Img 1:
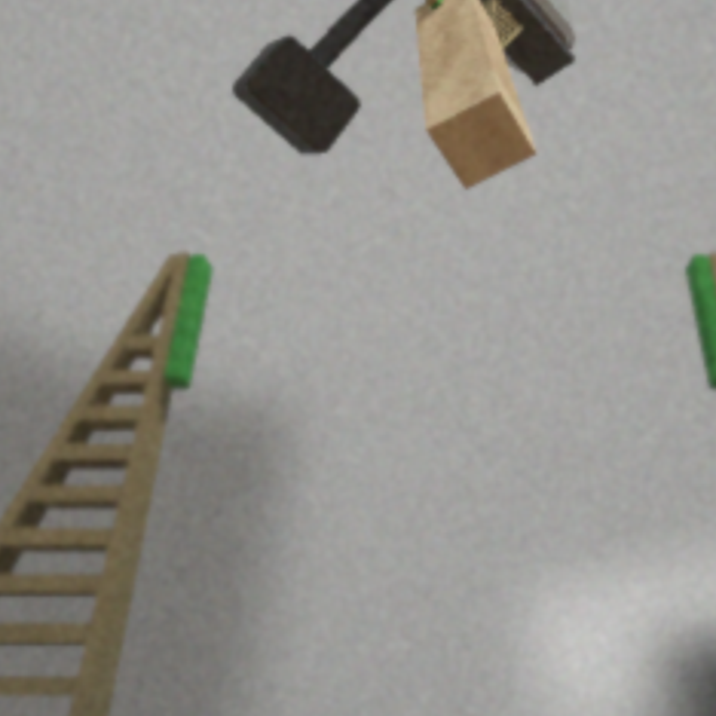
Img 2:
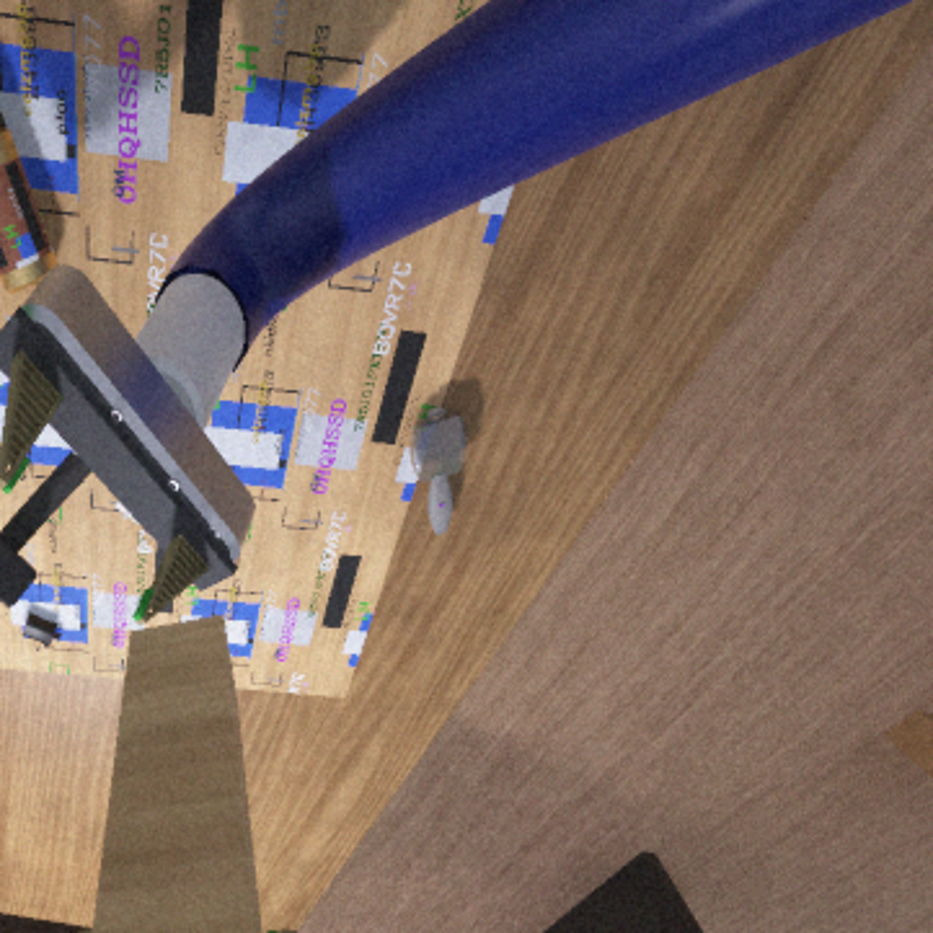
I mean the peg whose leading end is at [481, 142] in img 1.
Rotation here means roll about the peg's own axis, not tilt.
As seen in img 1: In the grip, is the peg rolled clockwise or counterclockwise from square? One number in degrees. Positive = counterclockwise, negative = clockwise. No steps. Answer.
-11

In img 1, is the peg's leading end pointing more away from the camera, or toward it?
toward

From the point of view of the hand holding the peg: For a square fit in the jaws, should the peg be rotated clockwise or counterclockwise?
clockwise
